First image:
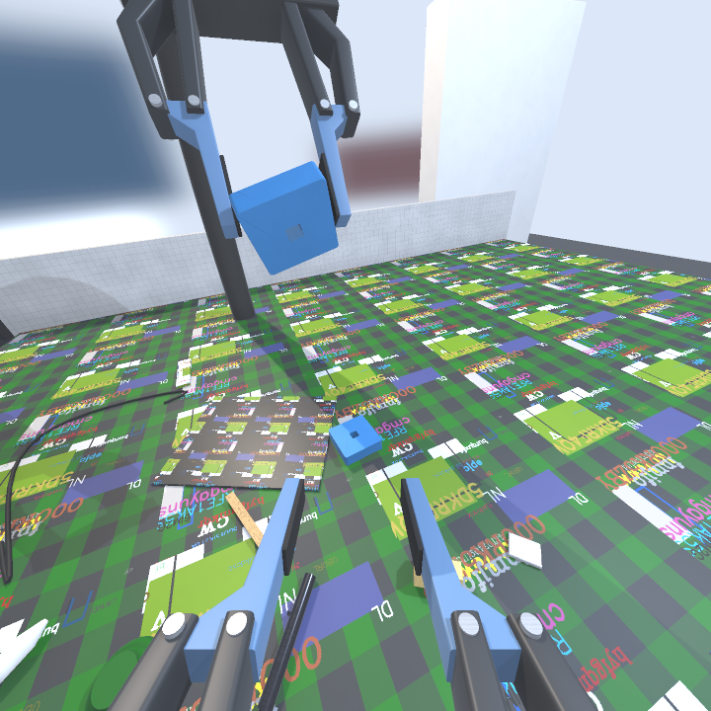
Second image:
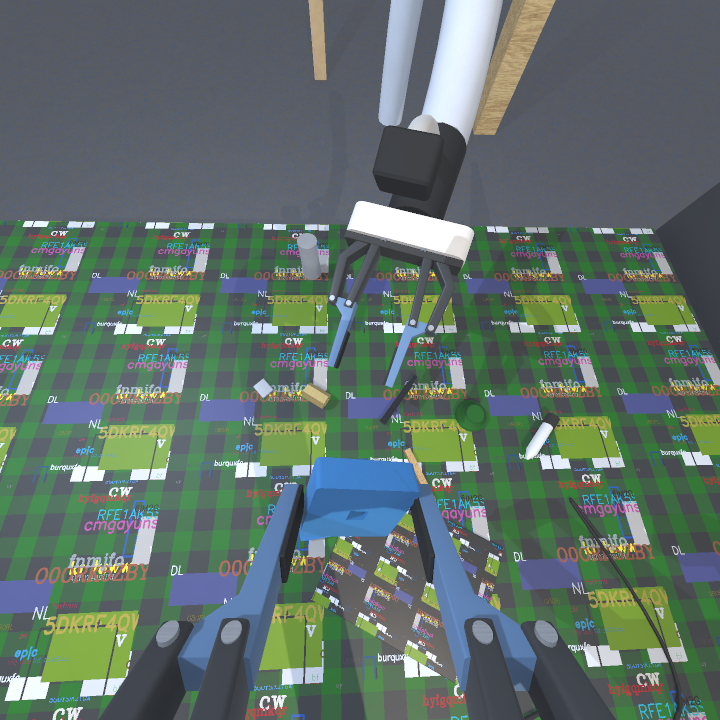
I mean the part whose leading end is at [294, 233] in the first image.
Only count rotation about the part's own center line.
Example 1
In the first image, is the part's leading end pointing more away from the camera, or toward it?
Toward
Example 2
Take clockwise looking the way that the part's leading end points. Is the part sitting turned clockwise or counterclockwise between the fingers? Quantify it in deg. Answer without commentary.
Clockwise, 16°
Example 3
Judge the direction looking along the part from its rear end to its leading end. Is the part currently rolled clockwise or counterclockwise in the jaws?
Clockwise
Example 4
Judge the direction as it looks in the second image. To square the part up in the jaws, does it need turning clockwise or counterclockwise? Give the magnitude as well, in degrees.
Counterclockwise, 16°
